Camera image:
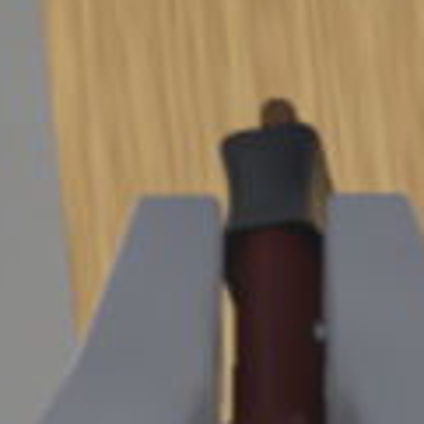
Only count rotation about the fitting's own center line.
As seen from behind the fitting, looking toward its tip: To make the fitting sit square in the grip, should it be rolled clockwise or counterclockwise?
clockwise
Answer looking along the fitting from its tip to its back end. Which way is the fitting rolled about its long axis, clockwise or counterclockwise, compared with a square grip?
clockwise
